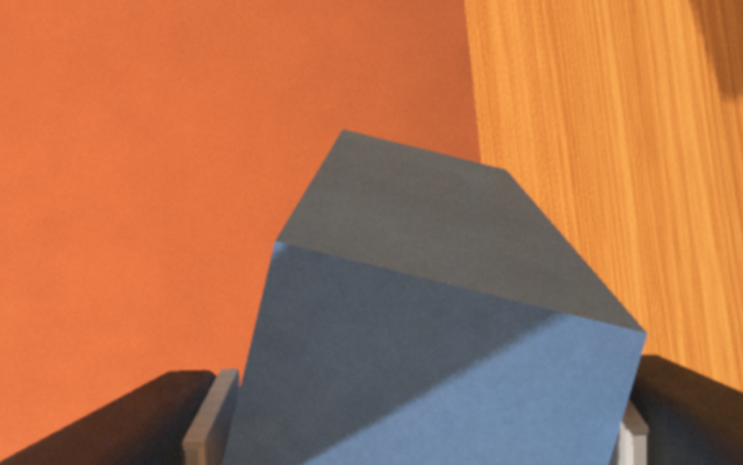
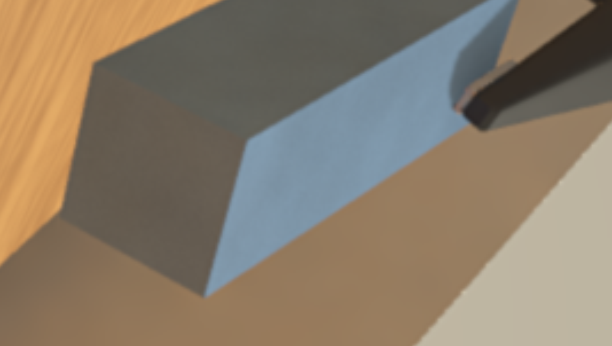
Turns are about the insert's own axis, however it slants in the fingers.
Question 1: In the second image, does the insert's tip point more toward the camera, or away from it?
toward
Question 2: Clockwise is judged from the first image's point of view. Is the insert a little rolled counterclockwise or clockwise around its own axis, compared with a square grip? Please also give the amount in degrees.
clockwise, 17 degrees
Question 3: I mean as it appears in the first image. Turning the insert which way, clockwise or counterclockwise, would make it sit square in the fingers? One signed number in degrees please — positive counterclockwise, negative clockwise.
+17
